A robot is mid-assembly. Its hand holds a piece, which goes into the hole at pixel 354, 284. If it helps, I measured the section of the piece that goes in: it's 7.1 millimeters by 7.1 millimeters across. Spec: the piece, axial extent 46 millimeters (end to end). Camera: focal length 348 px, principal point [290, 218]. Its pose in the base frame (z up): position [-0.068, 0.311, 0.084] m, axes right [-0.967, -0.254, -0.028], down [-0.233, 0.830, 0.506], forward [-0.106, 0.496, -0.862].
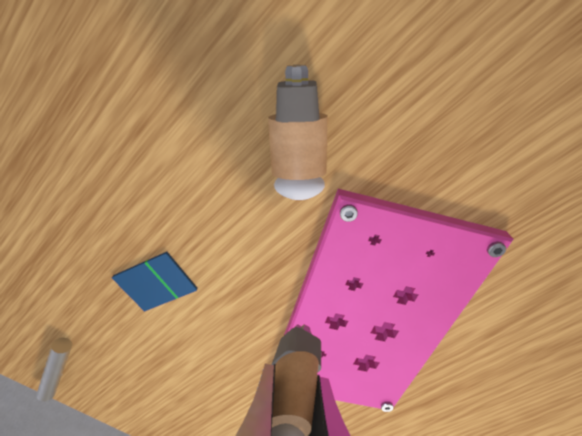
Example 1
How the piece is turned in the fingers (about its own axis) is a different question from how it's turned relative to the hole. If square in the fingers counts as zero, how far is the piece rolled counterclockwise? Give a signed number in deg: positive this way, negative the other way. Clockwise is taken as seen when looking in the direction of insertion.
-17
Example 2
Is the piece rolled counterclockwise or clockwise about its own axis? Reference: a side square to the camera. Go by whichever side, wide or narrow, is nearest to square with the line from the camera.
clockwise
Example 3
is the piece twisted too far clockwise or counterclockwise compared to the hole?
clockwise
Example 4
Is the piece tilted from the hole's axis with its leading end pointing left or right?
right
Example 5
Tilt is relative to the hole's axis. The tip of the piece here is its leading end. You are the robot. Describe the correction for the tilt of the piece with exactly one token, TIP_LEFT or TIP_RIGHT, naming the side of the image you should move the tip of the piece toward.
TIP_LEFT
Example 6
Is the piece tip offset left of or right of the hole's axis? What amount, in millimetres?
22 mm left
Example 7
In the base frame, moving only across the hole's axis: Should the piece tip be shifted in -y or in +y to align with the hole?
-y
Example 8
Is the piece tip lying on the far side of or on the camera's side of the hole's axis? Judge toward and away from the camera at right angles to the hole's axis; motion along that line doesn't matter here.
camera's side
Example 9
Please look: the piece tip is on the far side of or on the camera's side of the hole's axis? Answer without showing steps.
camera's side
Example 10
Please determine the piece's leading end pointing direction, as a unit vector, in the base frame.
[-0.12, -0.09, -0.99]
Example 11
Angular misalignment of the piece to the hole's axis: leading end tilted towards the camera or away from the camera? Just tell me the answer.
towards
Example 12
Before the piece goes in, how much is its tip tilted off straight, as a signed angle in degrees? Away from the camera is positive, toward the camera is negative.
-2°
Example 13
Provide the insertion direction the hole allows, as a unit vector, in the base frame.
[0.00, 0.00, -1.00]
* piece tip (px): [302, 329]
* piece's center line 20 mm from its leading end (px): [293, 378]
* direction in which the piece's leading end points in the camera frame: [0.17, -0.55, 0.82]
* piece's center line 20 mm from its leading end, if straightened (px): [302, 377]
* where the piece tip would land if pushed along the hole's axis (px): [302, 282]
